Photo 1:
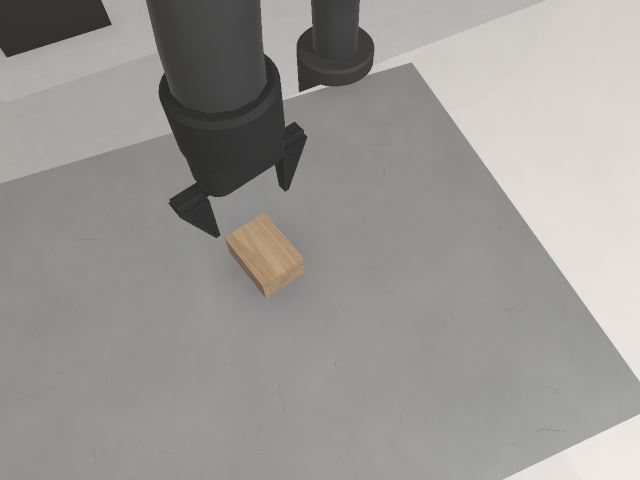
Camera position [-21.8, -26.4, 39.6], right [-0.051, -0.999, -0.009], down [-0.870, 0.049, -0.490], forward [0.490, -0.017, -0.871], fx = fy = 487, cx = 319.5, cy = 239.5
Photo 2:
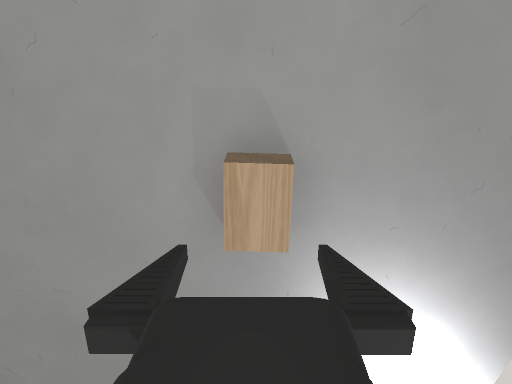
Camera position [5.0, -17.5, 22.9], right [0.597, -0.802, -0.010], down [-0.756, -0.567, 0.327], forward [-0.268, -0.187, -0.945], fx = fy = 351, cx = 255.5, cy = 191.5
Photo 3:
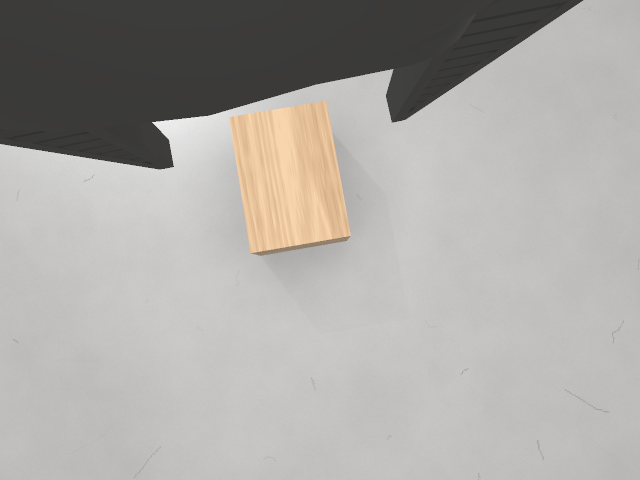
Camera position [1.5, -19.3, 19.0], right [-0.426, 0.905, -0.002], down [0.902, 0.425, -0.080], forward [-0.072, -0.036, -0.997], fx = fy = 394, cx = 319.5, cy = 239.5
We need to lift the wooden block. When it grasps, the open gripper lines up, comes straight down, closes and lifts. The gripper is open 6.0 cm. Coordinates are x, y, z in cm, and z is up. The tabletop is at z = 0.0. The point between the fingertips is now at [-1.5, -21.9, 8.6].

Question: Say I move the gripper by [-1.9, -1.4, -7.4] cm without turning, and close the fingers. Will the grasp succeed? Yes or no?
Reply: Yes
